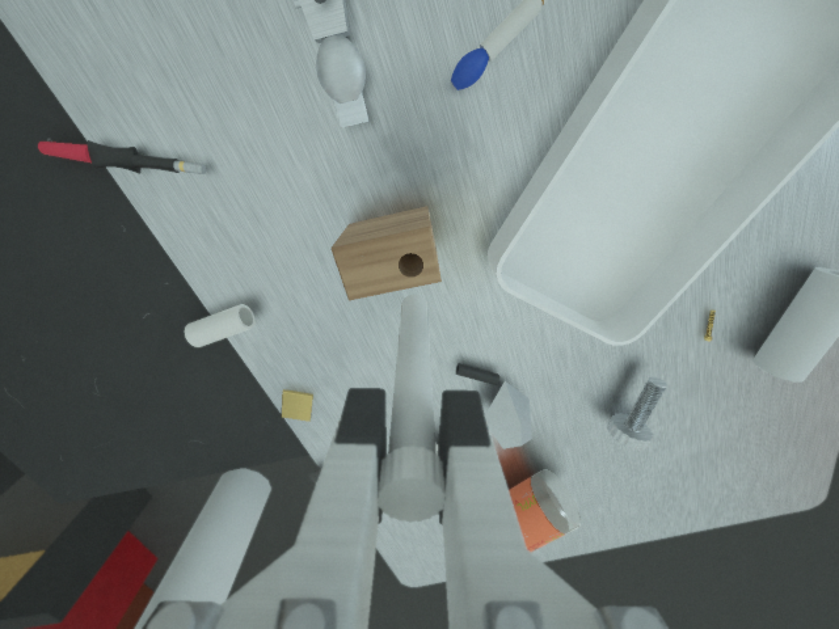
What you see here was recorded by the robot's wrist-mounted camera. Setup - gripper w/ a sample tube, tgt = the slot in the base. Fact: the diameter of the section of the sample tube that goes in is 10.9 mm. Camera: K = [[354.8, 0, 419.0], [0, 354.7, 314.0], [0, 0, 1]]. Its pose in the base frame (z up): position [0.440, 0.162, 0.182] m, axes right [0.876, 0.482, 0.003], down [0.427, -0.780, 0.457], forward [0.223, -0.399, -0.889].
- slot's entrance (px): x=410, y=265
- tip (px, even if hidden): x=414, y=305
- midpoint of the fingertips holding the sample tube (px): x=412, y=431
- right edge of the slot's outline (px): x=423, y=265
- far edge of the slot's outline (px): x=410, y=277
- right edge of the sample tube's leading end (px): x=425, y=305
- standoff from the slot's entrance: 26 mm
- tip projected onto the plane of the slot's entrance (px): x=414, y=282
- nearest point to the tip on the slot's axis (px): x=409, y=286

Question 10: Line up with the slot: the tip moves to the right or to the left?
left

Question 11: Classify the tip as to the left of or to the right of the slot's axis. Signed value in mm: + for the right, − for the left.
2

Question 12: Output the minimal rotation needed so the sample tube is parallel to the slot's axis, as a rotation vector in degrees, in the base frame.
[0, 0, 0]

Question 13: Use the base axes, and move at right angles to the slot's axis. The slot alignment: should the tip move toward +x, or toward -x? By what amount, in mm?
-x, 6 mm

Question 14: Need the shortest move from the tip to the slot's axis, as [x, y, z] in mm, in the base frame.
[-5.8, 6.6, 0.0]

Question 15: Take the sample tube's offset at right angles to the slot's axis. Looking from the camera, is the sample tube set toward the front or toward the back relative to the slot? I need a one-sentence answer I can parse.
It is set toward the back.

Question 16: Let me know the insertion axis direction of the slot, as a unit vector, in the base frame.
[0.00, 0.00, -1.00]
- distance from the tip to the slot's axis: 9 mm
